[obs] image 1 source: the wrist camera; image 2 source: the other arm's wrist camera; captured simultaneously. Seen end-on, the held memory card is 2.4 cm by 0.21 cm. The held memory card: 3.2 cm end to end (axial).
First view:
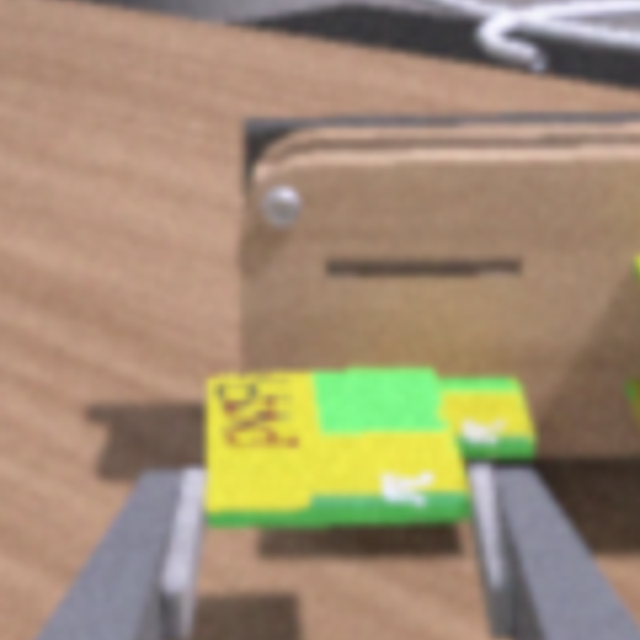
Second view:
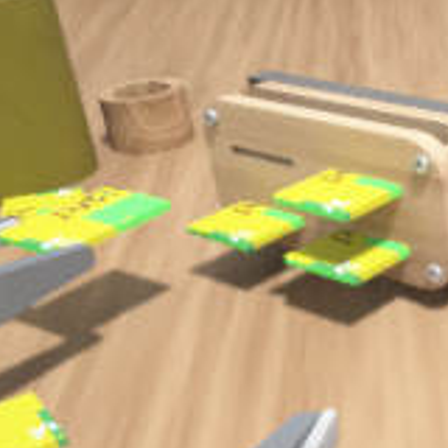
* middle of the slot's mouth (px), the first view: (423, 268)
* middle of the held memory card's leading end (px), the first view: (320, 381)
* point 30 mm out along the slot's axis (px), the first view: (438, 353)
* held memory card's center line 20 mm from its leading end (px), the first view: (331, 459)
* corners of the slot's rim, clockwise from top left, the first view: (324, 260), (522, 257), (522, 276), (324, 279)
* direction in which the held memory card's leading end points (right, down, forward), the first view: [-0.02, -0.37, 0.93]
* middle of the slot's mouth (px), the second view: (261, 156)
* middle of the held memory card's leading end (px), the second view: (139, 197)
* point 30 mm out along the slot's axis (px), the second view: (168, 194)
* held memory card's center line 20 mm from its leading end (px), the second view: (72, 227)
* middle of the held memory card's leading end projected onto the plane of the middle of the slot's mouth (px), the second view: (232, 159)
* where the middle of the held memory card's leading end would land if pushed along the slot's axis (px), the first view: (321, 292)

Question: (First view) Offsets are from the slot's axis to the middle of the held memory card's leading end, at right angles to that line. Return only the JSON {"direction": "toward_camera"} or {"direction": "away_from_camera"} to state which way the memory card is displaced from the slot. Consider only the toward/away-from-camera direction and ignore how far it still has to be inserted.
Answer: {"direction": "away_from_camera"}

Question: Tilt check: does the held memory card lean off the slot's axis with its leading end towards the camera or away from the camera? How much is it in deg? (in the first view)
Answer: towards, 1 degree

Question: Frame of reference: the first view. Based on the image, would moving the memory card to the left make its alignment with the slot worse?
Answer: Yes

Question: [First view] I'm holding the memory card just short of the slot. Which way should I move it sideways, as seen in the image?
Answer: Right.

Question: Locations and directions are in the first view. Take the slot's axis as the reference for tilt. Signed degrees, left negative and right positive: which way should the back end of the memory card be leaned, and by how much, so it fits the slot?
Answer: -3°

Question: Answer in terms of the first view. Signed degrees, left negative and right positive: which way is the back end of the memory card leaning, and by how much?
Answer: +3°
